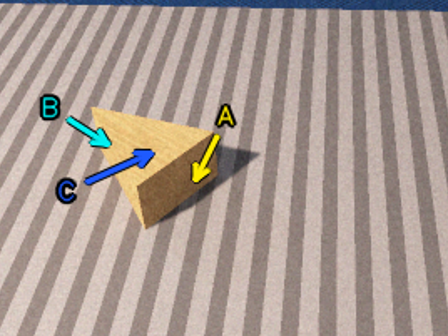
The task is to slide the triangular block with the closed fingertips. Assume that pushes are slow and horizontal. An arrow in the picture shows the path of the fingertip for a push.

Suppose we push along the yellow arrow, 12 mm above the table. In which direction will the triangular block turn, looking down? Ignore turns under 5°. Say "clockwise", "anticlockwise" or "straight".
clockwise
